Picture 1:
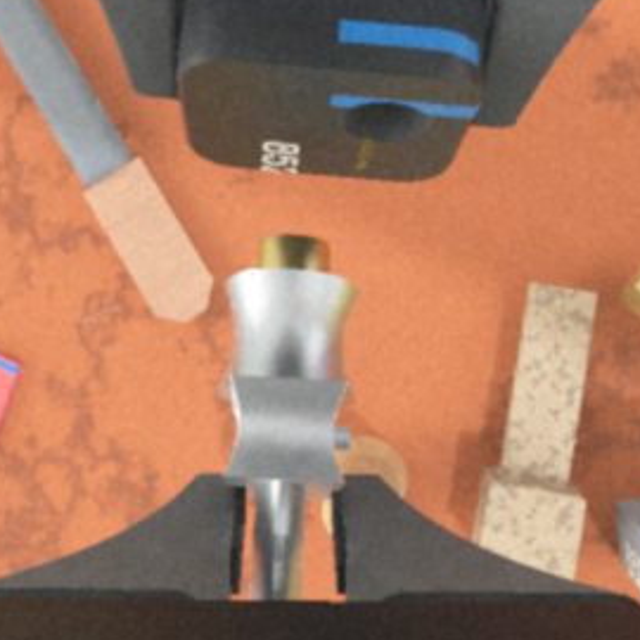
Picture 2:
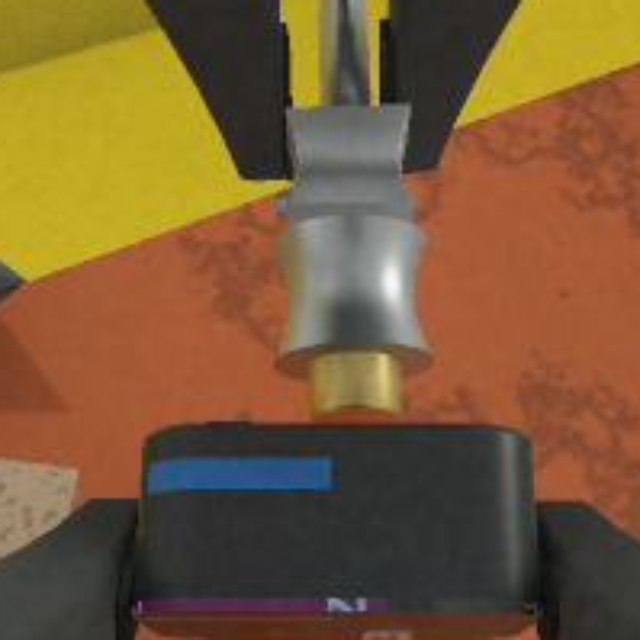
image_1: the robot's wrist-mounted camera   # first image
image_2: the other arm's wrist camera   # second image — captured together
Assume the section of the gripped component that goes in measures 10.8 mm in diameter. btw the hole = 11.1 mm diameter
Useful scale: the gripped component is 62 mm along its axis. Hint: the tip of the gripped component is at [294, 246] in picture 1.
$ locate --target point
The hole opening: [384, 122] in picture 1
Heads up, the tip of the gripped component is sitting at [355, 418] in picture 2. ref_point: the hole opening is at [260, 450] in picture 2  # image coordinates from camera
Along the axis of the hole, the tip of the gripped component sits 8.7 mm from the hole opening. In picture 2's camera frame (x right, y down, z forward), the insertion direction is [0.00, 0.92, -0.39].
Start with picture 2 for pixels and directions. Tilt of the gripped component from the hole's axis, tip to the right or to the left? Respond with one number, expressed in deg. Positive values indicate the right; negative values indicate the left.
2

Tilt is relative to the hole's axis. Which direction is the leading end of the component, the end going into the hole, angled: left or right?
right

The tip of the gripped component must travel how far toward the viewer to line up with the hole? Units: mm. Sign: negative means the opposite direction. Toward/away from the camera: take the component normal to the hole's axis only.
23.7

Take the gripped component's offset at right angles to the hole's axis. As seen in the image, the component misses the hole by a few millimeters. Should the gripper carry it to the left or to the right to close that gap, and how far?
To the left, 10.0 mm

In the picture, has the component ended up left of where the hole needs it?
No
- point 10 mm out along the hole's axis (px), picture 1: [380, 198]
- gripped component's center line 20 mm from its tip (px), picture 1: [286, 384]
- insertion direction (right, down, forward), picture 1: [0.08, -0.94, 0.33]
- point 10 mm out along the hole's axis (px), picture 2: [262, 350]
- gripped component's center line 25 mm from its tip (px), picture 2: [349, 218]
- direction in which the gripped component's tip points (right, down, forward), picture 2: [0.02, 0.92, -0.39]
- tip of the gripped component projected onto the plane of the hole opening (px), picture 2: [355, 495]
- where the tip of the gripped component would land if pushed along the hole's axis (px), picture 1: [298, 189]
